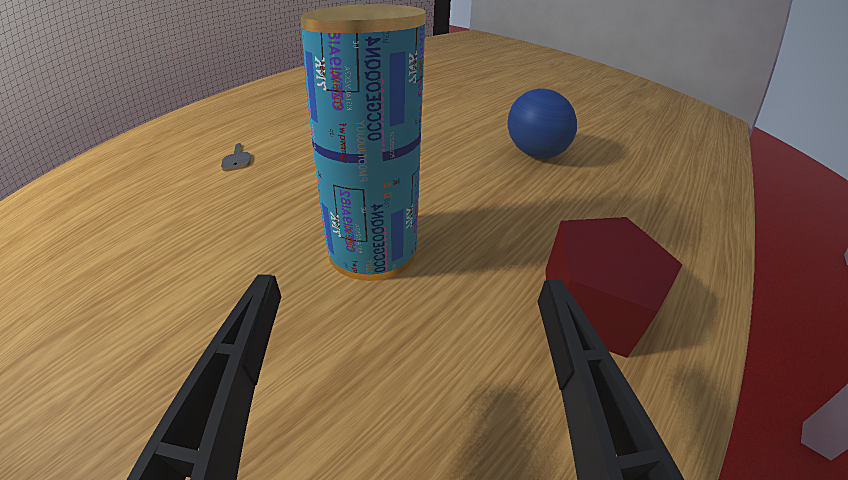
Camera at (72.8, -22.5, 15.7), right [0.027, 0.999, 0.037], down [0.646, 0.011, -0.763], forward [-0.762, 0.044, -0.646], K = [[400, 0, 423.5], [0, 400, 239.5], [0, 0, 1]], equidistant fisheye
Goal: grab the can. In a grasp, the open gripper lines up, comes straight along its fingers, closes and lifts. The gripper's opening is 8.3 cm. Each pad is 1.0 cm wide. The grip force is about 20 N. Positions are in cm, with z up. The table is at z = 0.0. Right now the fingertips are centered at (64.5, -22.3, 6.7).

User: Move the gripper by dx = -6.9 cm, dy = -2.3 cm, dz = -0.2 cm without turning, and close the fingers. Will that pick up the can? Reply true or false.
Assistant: false

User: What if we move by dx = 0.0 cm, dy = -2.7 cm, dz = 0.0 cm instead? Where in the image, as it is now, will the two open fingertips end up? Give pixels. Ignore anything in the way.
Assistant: (204, 282) and (456, 291)

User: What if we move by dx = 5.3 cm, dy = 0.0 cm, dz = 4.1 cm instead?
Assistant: (158, 344) and (665, 352)

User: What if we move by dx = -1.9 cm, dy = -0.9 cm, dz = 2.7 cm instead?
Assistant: (251, 181) and (517, 185)

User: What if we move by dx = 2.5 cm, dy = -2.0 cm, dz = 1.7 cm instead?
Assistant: (175, 306) and (502, 320)

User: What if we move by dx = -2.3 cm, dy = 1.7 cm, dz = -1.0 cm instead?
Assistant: (343, 260) and (562, 263)

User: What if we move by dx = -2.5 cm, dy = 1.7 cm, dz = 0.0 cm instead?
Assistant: (341, 236) and (568, 240)

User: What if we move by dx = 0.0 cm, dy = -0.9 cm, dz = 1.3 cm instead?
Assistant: (241, 256) and (520, 262)
